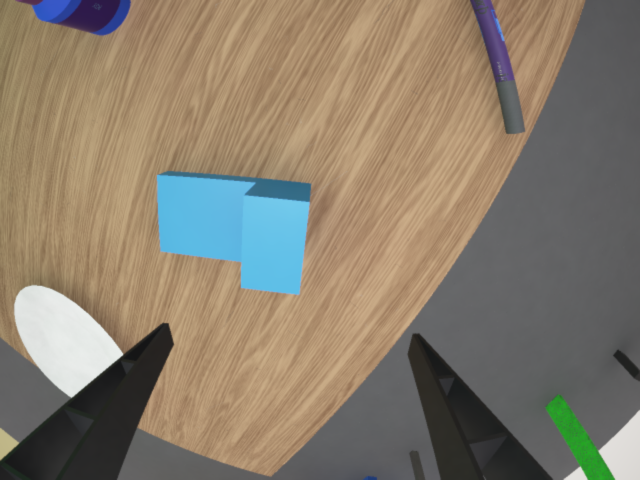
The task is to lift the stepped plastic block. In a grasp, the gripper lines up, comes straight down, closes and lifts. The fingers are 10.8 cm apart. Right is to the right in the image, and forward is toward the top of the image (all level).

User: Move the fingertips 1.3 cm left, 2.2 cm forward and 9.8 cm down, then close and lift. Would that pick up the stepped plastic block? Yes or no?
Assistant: Yes

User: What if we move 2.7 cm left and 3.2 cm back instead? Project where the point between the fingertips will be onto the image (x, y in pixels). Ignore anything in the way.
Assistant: (237, 389)

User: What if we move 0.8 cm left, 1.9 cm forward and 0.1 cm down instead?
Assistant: (265, 305)
